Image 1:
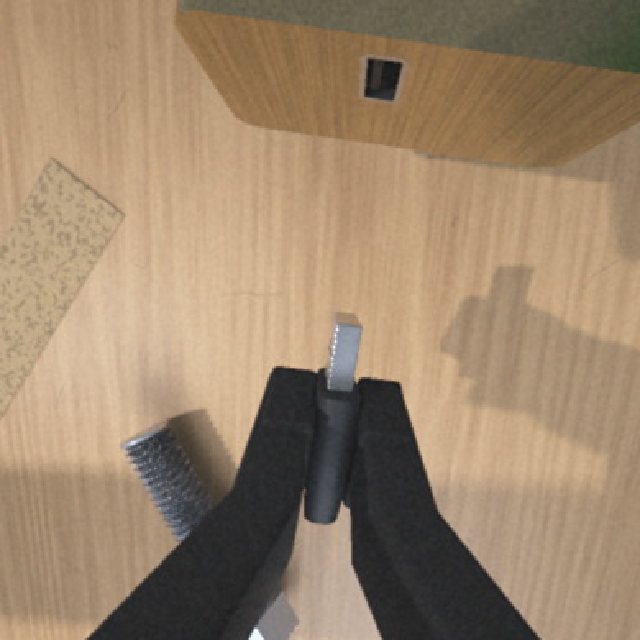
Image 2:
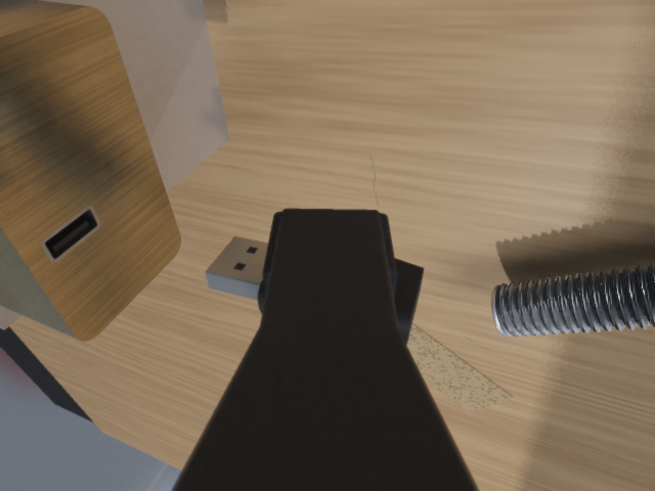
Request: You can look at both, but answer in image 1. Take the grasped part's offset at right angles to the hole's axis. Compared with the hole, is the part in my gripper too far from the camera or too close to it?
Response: It's too far from the camera.
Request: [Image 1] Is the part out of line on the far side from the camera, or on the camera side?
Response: On the far side from the camera, 5.0 mm.
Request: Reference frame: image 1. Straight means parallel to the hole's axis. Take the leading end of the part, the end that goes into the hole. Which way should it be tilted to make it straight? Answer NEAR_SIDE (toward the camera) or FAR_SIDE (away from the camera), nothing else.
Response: FAR_SIDE
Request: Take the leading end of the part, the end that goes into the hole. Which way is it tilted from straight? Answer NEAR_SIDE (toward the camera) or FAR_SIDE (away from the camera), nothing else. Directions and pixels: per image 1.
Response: NEAR_SIDE
